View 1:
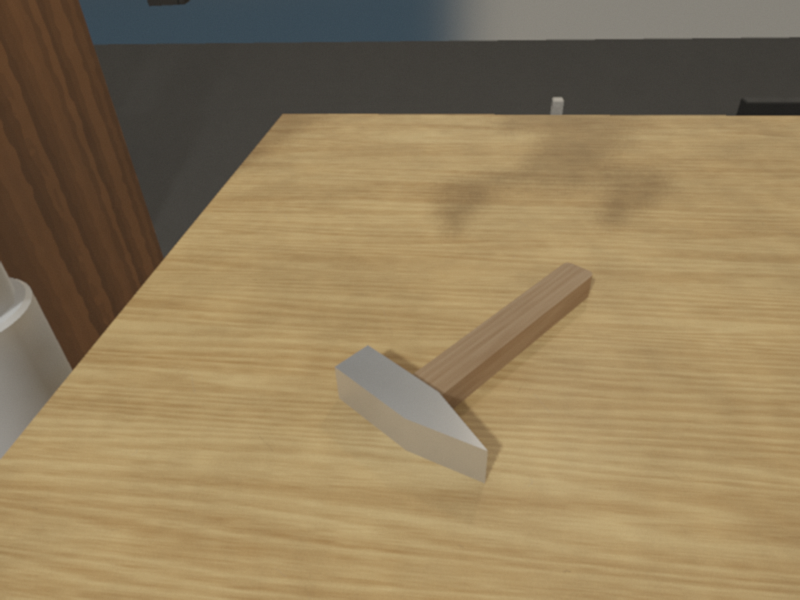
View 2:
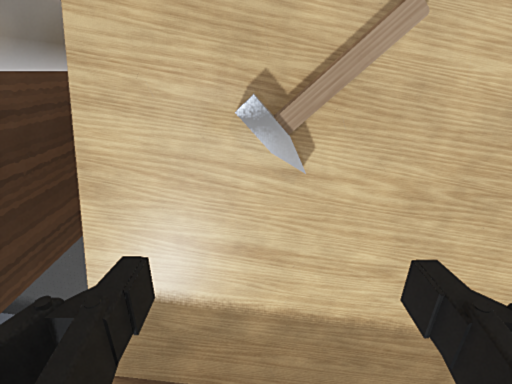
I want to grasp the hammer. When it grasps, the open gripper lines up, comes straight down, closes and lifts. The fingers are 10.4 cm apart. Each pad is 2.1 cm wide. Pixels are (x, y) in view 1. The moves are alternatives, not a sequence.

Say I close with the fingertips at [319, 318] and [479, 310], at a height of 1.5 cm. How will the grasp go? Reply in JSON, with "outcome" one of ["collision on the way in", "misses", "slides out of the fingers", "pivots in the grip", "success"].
{"outcome": "collision on the way in"}

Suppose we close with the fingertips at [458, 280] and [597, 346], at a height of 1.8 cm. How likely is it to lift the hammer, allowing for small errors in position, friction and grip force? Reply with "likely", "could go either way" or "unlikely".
could go either way

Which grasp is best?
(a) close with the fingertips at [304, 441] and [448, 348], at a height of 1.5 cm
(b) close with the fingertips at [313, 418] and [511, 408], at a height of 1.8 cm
(b)
